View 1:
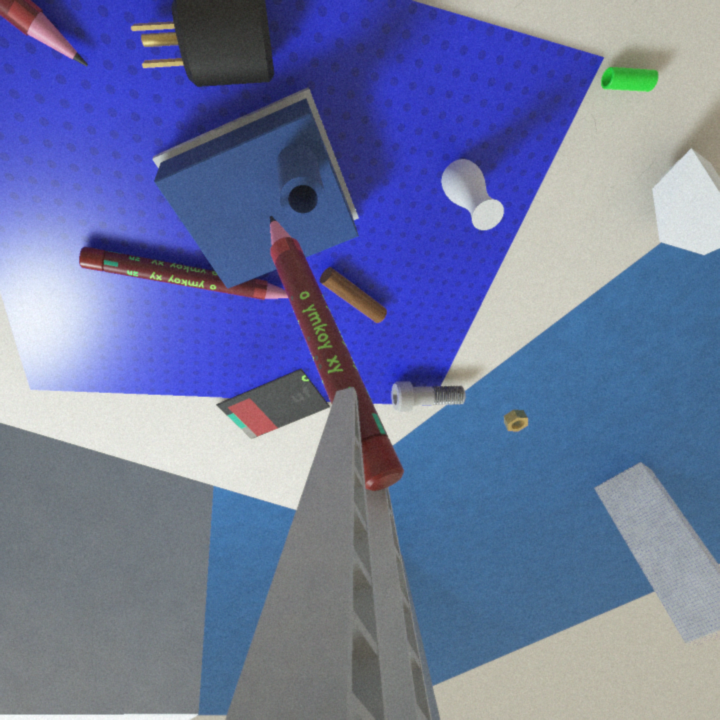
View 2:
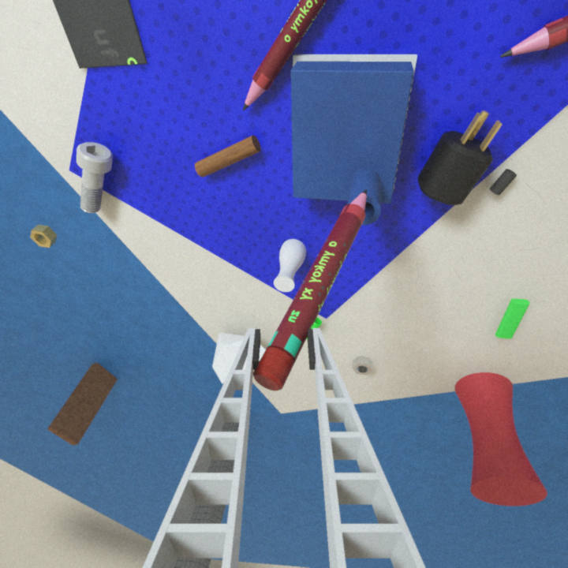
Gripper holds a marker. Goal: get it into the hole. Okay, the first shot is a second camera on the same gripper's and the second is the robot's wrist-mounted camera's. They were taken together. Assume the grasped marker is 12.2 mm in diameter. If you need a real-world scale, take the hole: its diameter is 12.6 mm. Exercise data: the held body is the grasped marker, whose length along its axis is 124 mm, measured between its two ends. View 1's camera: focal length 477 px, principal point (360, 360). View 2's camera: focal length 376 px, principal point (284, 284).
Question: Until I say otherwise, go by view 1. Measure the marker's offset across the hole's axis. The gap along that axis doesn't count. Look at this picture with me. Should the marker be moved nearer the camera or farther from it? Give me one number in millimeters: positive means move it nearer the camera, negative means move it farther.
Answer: +5.0 mm

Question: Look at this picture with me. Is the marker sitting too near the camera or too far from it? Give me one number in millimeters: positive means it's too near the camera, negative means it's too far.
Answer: -5.0 mm

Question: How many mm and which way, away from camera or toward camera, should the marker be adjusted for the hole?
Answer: 5.0 mm toward the camera.

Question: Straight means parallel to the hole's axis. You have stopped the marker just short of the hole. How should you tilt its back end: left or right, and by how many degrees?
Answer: Left, 12°

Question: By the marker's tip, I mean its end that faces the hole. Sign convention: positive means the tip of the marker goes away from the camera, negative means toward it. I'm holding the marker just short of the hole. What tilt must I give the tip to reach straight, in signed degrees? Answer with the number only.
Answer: 11

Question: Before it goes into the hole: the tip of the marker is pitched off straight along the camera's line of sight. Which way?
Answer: Toward the lens

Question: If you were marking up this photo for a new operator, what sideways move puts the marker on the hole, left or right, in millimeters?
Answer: Right, 14.2 mm

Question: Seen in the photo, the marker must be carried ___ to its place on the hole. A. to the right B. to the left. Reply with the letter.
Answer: A
